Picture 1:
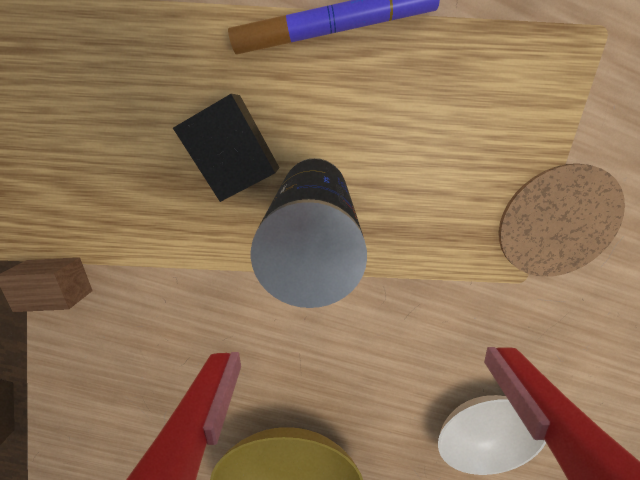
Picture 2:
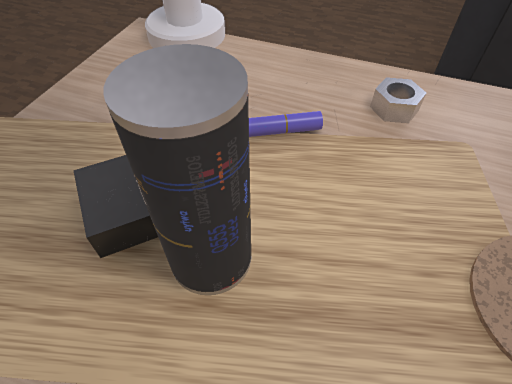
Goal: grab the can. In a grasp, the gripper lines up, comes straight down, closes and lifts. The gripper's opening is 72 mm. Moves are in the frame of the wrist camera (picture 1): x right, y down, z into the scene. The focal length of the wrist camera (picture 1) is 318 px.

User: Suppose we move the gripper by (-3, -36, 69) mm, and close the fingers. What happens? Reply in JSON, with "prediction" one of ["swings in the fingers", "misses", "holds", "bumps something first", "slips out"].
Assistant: {"prediction": "bumps something first"}
